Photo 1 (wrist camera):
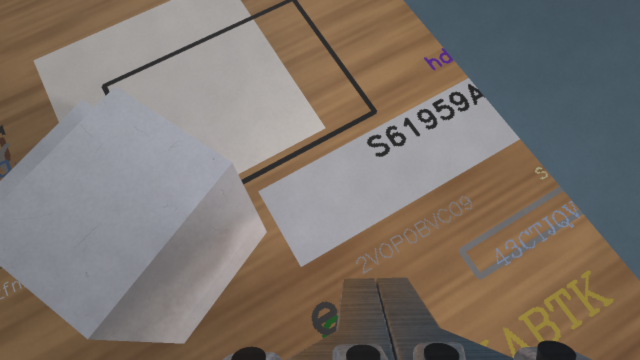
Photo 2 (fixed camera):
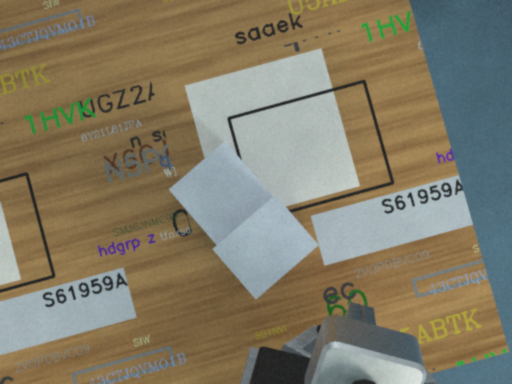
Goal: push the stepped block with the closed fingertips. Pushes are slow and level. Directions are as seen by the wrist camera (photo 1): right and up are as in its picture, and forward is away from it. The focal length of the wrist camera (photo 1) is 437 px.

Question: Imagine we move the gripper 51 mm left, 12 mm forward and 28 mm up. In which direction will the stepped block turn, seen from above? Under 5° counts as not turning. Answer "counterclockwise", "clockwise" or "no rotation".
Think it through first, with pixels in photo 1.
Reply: The push goes from [375, 313] to [143, 171].
In photo 1, it goes mostly left.
The center of mass is at [137, 220]. Projected to the push's height, it's at [87, 186].
The push's line passes above the center of mass.
Pushing left, above the center of mass, turns it counterclockwise.
Answer: counterclockwise
